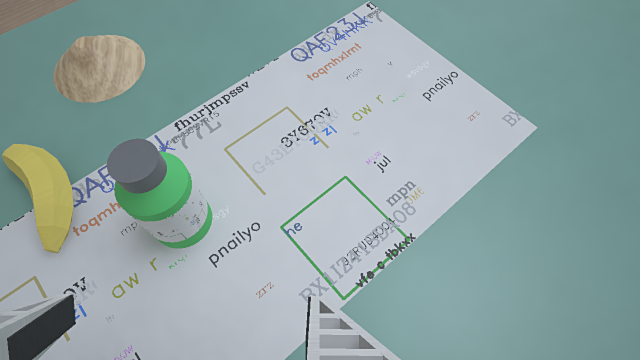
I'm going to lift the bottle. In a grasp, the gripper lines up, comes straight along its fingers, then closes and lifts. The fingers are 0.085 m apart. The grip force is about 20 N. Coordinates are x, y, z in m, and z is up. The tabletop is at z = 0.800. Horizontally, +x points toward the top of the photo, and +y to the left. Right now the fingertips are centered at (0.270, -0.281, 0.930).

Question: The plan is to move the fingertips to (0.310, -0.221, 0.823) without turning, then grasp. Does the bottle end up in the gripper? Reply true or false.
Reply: false

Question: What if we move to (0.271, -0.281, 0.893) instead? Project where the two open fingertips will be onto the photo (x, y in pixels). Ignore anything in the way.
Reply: (120, 322) and (309, 323)

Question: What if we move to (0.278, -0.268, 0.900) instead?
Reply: (88, 302) and (281, 304)

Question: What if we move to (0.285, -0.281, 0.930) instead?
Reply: (85, 269) and (308, 270)

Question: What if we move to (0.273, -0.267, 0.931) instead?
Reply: (36, 301) and (269, 303)

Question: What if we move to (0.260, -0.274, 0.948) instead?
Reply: (12, 333) and (283, 336)
